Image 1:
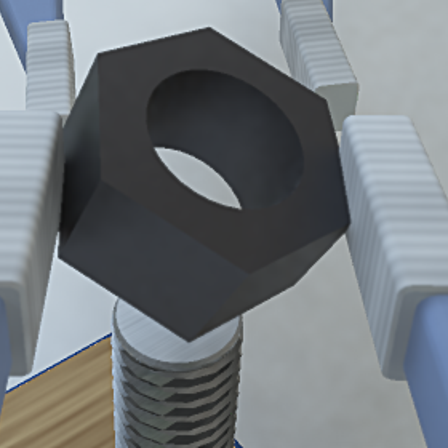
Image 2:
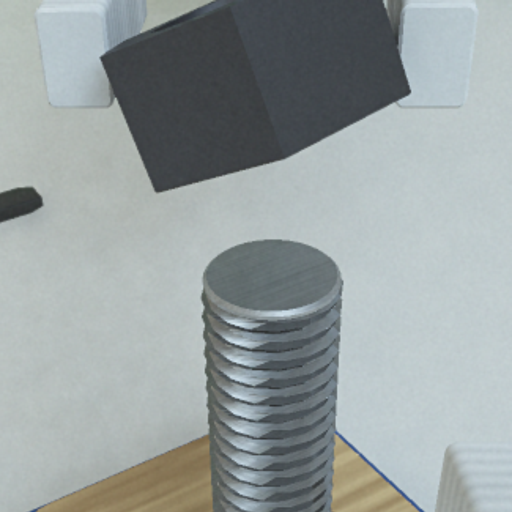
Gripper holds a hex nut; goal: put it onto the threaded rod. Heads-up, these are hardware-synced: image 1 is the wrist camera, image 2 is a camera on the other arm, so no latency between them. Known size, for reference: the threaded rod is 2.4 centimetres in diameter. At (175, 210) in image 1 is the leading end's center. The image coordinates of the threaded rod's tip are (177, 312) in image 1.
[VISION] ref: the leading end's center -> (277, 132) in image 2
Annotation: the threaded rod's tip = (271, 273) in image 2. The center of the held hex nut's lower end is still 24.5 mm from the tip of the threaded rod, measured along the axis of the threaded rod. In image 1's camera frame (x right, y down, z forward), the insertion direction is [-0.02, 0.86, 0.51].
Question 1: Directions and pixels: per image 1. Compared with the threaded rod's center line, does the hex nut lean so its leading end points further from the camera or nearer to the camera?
further
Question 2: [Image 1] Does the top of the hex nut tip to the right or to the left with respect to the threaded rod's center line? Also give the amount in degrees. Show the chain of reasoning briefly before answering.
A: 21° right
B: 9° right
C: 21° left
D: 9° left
Leading end at (175, 210)
20 mm back along its center line: (225, 136)
If it were straight, that would be at (177, 107)
The difference has a component of 48.9 px to the right
At about 6.85 px/mm, that's 48.9 / 6.85 = 7.1 mm
Its top leans asin(7.1 / 20) = 21° that way, so its leading end points to the left
Answer: A
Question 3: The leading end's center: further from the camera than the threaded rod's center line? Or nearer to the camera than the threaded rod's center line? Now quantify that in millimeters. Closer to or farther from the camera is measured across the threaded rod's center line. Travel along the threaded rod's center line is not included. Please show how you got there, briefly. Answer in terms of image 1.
Image 1: leading end at (175, 210), threaded rod at (177, 312)
Image 2: leading end at (277, 132), threaded rod at (271, 273)
Let g be the gap along the axis, d the offset away from image 1's camera, and s the offset to the right in image 1
s ≈ -0.8 mm
In image 1 it looks 15.5 mm out along the axis: 0.67 g + 0.74 d = 15.5
In image 2 it looks 21.3 mm out along the axis: 0.84 g - 0.54 d + 0.04 s = 21.3
Solving: g = 24.6 mm, d = -1.3 mm
Answer: nearer, 1.3 mm
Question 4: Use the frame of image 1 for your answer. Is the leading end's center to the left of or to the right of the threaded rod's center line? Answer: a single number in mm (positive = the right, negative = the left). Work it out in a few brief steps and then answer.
Leading end at (175, 210), threaded rod at (177, 312)
Gap along the axis ≈ 24.5 mm
Pushed straight on, it lands at (172, 318)
Its miss has a component of 4.8 px to the left
Scale that way ≈ 5.68 px/mm
Offset = 4.8 / 5.68 = 0.8 mm
Answer: -0.8
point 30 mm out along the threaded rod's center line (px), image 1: (180, 178)
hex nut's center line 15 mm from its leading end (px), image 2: (242, 35)
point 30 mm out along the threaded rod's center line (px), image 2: (271, 102)
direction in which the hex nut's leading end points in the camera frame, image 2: [0.37, 0.86, 0.35]
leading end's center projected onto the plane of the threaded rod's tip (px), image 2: (277, 269)
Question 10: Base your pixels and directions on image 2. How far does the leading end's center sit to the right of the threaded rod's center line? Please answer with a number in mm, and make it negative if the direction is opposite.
+0.9
